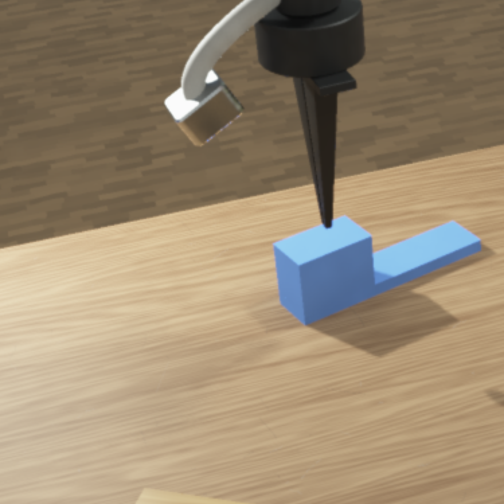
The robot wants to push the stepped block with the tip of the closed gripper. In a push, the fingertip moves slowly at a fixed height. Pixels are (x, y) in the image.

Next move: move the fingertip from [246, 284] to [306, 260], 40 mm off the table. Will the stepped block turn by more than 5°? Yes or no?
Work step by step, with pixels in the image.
In the image, it goes mostly right.
The center of mass is at [347, 266]. Projected to the push's height, it's at [345, 244].
The push's line passes through the center of mass.
Pushing right, through the center of mass, slides it with almost no turn.
Answer: No
